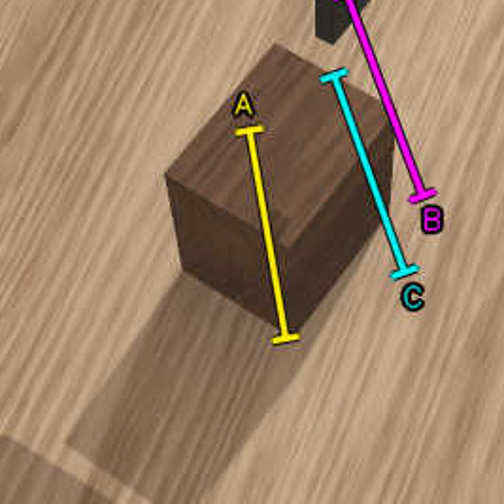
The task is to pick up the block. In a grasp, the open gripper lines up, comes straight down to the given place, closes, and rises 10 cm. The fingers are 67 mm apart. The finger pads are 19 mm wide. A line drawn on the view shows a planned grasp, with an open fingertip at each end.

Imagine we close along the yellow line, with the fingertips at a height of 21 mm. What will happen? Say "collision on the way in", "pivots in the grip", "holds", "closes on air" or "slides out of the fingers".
collision on the way in
